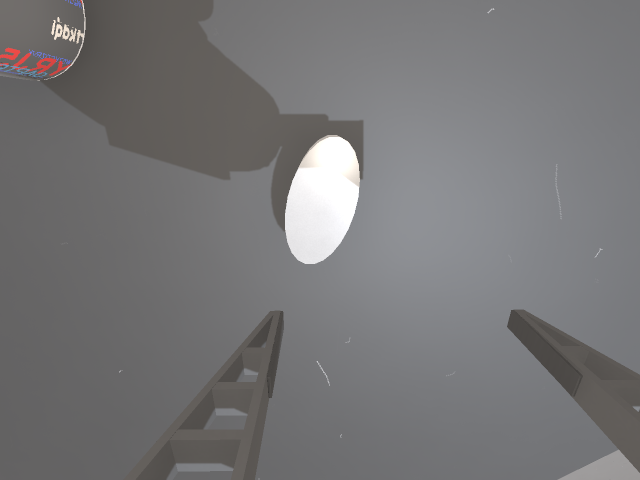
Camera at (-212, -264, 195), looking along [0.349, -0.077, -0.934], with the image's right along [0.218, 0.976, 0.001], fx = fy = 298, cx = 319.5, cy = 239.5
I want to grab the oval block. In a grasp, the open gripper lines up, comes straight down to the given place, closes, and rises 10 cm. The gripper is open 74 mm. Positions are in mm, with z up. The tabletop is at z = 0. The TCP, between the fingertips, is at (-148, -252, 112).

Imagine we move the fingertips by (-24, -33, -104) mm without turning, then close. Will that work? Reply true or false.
true

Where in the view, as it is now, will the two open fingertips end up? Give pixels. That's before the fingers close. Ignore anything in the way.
(241, 198) and (358, 198)

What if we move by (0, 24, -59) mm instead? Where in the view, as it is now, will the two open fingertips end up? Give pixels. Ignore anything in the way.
(341, 240) and (487, 239)

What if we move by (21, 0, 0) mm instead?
(299, 367) and (508, 366)
